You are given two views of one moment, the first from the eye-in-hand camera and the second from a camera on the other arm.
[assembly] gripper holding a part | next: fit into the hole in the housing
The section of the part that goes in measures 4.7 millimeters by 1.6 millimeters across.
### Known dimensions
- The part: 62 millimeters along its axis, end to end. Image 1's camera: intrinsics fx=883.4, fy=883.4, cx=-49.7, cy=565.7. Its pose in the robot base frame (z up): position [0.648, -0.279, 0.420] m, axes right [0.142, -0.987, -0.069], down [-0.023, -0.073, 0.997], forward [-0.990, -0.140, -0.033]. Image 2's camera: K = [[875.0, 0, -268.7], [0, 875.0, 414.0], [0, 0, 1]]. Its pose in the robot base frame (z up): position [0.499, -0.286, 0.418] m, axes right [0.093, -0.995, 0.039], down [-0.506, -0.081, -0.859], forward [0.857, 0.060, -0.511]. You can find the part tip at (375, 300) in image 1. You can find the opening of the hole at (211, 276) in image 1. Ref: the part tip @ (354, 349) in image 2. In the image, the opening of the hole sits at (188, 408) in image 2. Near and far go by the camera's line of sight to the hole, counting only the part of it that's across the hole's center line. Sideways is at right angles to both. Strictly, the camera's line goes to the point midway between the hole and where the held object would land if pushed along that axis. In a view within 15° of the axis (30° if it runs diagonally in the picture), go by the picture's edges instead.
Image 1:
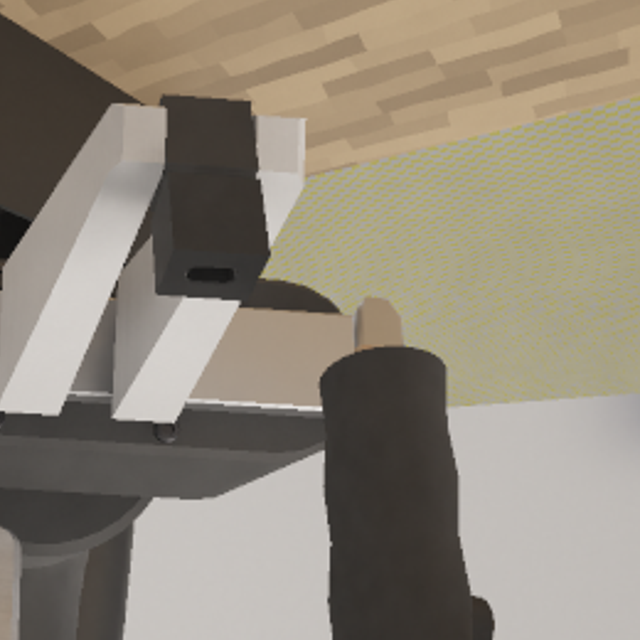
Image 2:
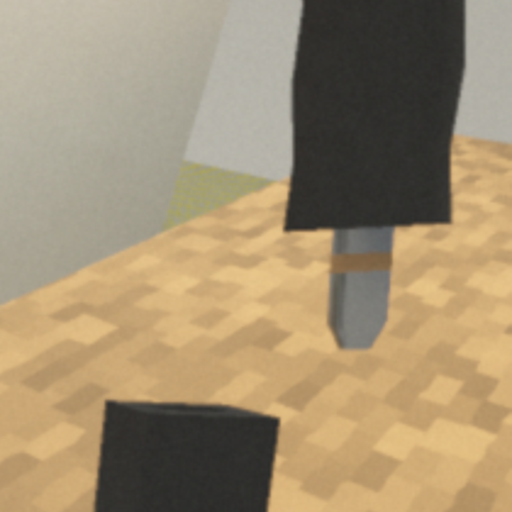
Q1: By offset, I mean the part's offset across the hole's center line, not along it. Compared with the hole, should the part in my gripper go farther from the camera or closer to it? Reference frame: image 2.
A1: It should go closer to the camera.
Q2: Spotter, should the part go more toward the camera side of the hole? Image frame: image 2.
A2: Yes
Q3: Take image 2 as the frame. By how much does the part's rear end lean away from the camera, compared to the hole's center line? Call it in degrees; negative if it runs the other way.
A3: -3
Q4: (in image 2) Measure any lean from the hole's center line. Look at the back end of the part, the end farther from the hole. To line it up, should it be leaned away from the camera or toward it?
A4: Away
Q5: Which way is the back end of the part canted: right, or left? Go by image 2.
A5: It's canted left.
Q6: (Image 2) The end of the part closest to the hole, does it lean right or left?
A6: It leans right.
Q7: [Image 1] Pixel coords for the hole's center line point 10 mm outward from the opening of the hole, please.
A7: (219, 353)
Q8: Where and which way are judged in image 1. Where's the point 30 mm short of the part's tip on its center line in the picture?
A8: (395, 573)
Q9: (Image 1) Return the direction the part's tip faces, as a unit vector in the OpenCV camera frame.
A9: [0.13, -0.91, 0.39]
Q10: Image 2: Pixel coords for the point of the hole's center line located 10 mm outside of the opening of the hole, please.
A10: (204, 278)
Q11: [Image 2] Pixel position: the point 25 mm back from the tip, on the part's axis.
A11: (378, 23)
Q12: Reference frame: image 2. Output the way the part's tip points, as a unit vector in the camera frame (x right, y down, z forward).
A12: [0.05, 0.98, 0.17]
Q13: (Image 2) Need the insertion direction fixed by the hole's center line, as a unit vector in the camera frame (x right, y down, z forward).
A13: [-0.04, 0.99, 0.16]
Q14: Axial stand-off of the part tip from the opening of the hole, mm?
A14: 4.9 mm
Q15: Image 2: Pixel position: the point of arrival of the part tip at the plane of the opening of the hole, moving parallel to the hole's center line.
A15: (345, 408)
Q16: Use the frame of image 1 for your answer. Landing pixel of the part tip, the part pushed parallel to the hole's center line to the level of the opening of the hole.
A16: (368, 263)
